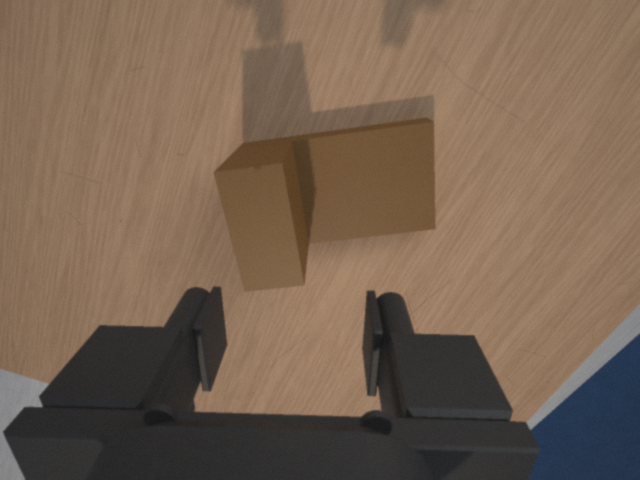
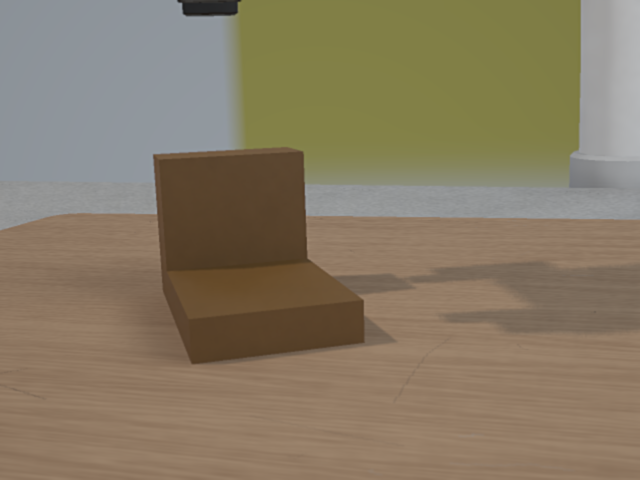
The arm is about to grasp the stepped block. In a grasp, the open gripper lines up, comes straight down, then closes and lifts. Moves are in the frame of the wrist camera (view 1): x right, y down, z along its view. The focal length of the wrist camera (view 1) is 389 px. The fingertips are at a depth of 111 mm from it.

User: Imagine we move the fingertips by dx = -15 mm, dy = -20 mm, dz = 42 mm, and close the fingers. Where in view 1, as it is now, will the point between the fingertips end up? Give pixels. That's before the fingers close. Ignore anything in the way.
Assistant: [263, 246]

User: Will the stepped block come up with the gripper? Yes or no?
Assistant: No
